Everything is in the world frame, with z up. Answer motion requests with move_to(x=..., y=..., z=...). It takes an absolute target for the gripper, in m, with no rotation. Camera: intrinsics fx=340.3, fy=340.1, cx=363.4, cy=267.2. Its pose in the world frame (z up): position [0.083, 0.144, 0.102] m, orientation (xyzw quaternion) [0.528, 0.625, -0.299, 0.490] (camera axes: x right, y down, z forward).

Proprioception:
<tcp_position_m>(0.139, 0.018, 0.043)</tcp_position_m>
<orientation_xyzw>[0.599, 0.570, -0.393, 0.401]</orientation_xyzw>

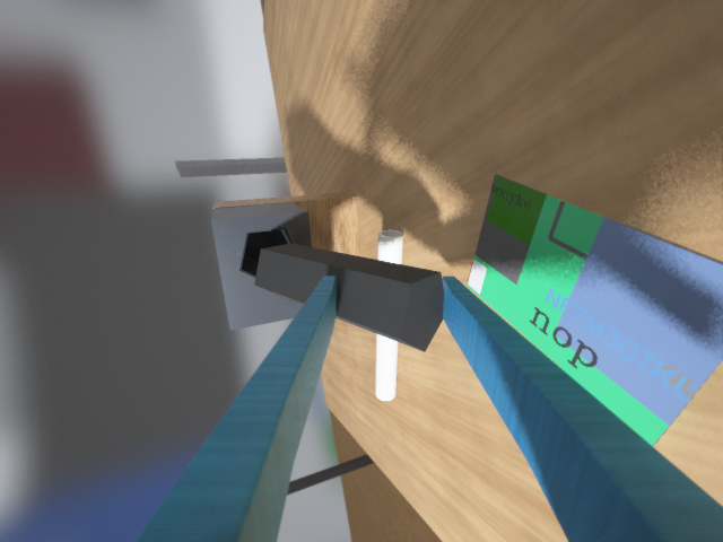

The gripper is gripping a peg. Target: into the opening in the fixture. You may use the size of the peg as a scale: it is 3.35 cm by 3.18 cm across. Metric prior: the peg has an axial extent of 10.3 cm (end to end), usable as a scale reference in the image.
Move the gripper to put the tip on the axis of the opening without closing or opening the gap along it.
move_to(x=0.134, y=0.018, z=0.045)
